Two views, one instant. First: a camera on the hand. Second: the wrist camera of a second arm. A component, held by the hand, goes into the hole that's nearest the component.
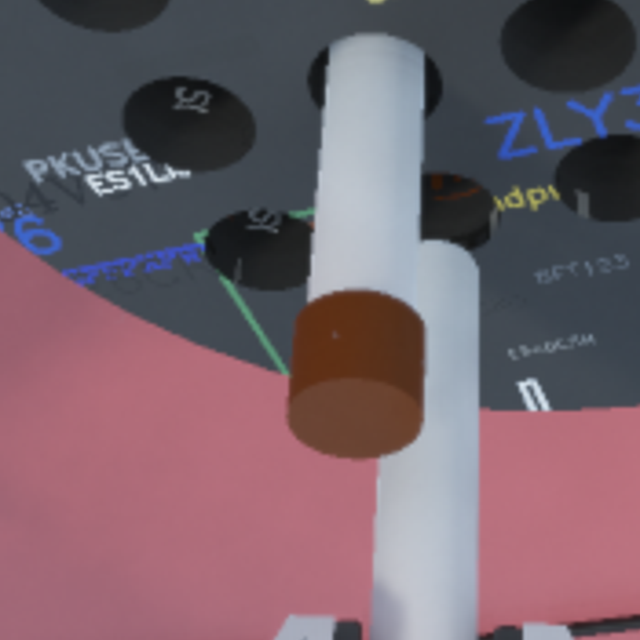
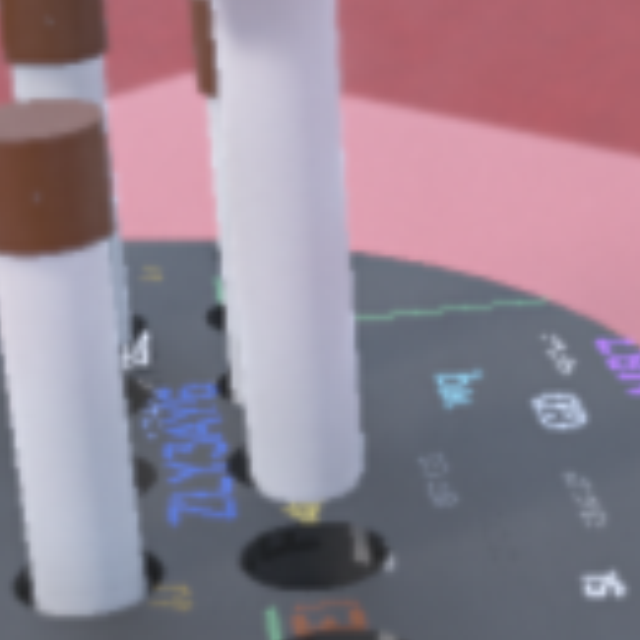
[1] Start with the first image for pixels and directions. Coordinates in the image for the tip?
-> x=434, y=267

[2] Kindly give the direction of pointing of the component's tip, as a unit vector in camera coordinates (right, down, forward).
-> [-0.04, -0.78, 0.63]

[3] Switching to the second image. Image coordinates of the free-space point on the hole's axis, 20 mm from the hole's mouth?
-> x=295, y=301

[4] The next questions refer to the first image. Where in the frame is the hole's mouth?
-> x=438, y=216

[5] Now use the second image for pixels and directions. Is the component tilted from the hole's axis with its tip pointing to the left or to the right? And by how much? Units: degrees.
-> 0°

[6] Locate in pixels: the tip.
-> x=307, y=479

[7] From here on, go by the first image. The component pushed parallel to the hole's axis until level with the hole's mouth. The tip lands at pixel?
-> x=435, y=216

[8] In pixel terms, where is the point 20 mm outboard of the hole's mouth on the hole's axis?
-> x=434, y=390

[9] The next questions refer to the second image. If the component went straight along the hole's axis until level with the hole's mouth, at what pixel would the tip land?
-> x=313, y=556

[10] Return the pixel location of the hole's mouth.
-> x=314, y=555

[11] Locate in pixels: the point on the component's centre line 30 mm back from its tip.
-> x=278, y=76

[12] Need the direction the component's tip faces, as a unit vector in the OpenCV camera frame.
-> [0.08, 0.92, 0.39]

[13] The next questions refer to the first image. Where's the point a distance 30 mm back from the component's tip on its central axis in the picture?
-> x=426, y=556

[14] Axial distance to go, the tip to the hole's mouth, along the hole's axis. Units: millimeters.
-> 6.3 mm
